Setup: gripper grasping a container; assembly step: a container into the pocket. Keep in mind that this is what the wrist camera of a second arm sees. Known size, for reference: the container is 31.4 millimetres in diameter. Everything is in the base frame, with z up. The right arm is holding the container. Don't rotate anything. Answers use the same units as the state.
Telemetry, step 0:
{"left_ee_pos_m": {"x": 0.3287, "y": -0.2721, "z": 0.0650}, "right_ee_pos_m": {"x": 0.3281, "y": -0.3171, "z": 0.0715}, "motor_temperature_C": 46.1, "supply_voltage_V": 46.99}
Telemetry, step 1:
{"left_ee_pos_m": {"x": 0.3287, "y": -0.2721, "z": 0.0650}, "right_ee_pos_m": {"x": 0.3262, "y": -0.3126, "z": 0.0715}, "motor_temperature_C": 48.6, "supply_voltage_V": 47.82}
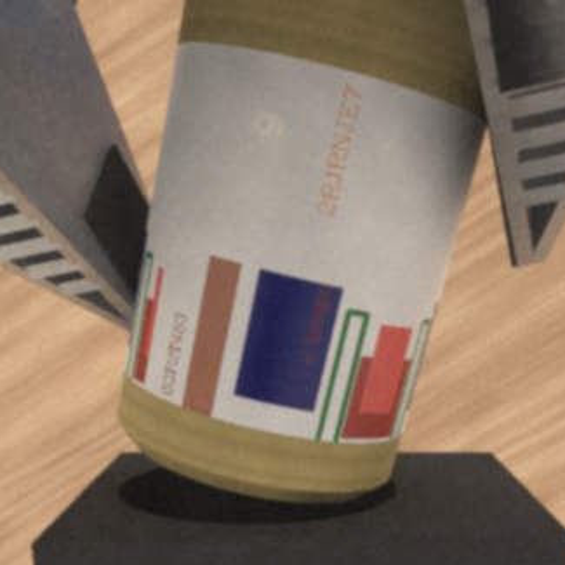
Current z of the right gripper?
0.0715 m
